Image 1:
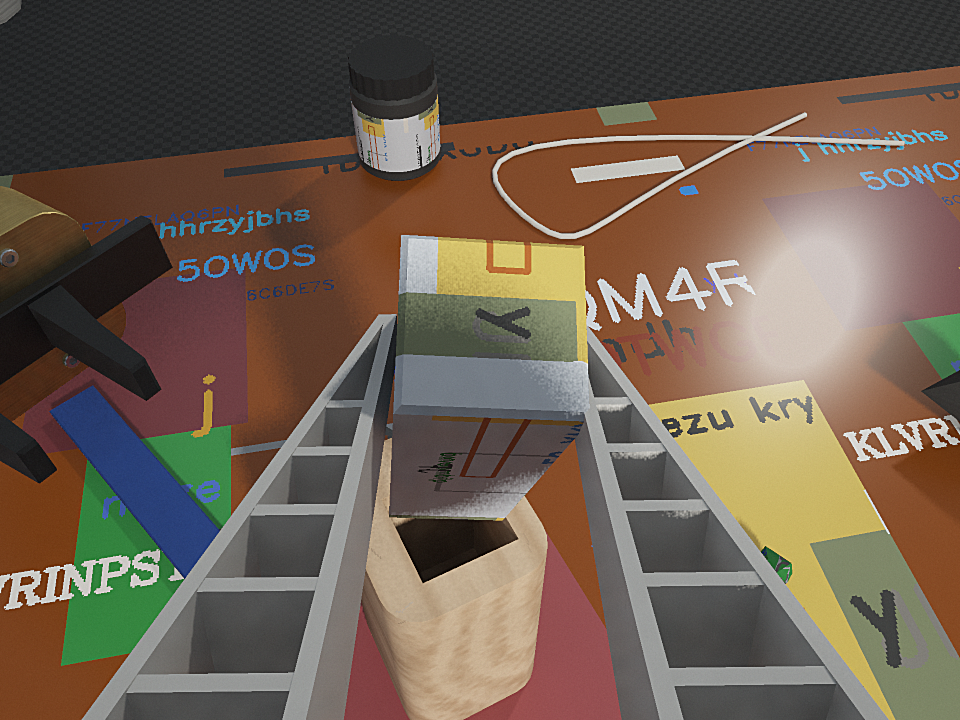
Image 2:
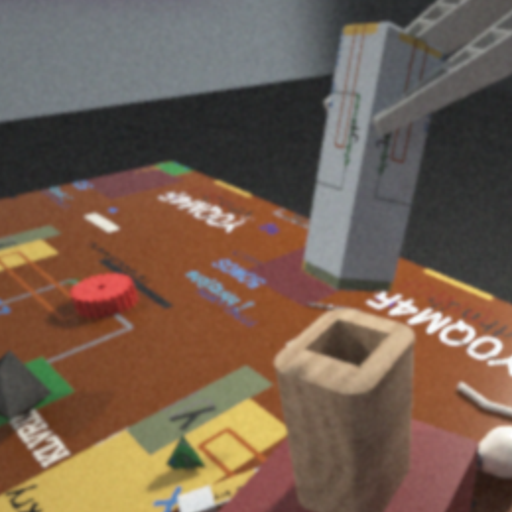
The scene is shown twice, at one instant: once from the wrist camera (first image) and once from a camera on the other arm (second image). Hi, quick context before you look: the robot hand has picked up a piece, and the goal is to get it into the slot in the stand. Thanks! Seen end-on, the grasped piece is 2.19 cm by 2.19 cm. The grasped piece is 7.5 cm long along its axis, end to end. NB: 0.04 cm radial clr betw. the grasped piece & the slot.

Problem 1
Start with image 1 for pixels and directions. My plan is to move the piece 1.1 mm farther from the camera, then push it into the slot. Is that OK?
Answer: No. Swing the piece's rear end 5 degrees left and 21 degrees farther from the camera, pivoting on its lower end. Twist it 26 degrees counterclockwise, as seen from its rear end. Then make that move, and guide it straight in.
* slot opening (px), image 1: (448, 518)
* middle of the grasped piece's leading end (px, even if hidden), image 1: (447, 463)
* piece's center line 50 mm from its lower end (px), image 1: (472, 388)
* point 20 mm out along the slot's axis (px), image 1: (445, 469)
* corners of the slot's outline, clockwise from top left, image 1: (381, 498), (472, 460), (518, 539), (422, 583)
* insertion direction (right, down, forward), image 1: [0.00, 0.64, 0.77]
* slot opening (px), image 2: (348, 341)
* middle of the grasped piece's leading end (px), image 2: (346, 282)
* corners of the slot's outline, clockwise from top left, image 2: (303, 349), (337, 318), (390, 333), (359, 367)
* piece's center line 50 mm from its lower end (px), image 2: (376, 126)
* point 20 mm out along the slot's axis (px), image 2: (344, 293)
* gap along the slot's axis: 23.5 mm
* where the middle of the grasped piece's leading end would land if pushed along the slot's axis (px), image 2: (349, 339)
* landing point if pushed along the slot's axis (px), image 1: (450, 522)
